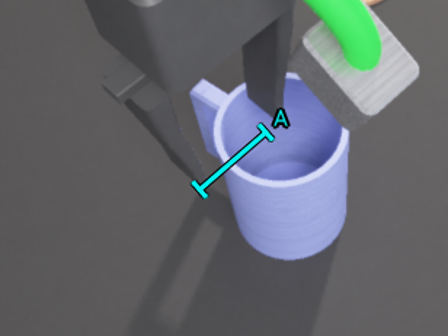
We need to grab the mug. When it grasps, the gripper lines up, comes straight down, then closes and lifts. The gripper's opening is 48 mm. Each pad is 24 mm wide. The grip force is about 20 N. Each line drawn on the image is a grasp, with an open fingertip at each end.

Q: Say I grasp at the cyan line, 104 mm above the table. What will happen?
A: The fingers miss it, and close on air.
